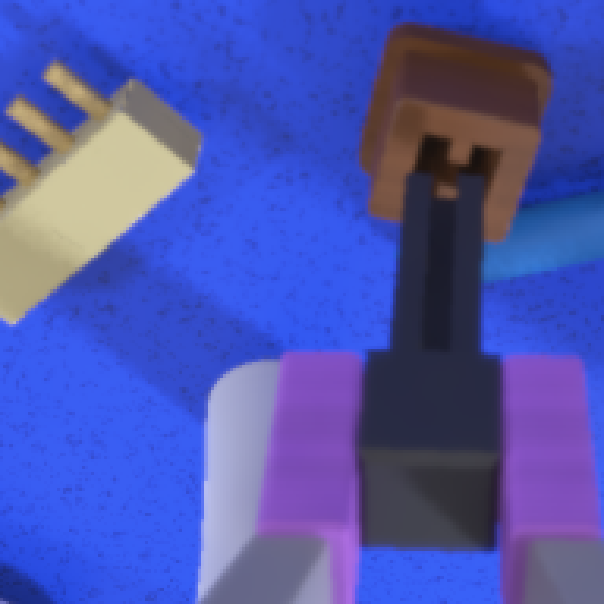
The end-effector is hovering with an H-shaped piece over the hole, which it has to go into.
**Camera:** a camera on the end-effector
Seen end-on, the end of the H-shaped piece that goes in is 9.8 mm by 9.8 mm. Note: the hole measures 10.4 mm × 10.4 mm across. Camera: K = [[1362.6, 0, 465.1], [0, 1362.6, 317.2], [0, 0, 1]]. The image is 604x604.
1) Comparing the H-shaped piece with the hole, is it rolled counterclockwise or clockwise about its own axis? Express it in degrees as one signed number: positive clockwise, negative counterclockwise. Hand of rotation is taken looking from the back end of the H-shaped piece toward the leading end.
-13
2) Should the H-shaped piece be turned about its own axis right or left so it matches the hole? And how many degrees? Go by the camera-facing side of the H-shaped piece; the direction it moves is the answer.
right, 13°
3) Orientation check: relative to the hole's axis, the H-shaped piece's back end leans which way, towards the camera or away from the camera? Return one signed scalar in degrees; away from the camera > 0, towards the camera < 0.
-2
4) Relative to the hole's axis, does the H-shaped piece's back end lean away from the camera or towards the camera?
towards
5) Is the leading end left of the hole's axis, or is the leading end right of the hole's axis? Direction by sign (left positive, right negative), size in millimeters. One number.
+1.0
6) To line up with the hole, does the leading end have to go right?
yes
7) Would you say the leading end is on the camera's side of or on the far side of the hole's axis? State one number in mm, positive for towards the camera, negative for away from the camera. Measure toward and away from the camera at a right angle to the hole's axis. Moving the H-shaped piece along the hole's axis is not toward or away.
+0.2
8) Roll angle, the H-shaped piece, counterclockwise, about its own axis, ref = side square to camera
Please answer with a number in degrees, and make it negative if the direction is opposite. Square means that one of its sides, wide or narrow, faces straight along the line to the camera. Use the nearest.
+2
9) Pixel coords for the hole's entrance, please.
(453, 175)
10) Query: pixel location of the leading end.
(444, 205)
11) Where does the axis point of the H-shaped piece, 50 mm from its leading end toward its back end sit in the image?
(428, 493)
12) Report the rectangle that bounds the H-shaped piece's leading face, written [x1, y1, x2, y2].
[410, 175, 479, 233]
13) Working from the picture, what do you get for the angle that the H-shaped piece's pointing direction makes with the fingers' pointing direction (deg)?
2°
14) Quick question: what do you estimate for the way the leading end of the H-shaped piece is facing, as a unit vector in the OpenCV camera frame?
[0.02, -0.62, 0.78]
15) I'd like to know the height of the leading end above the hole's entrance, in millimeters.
7.0 mm
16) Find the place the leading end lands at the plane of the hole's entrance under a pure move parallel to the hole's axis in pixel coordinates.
(445, 173)
